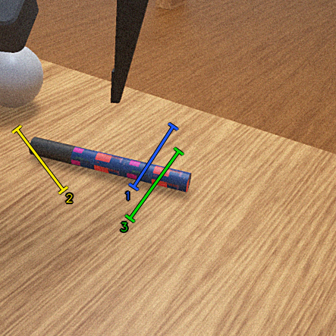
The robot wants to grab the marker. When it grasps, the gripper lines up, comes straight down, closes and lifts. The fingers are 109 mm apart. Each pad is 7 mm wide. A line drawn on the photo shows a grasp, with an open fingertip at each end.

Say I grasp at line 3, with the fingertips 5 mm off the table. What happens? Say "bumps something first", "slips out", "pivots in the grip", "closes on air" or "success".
success
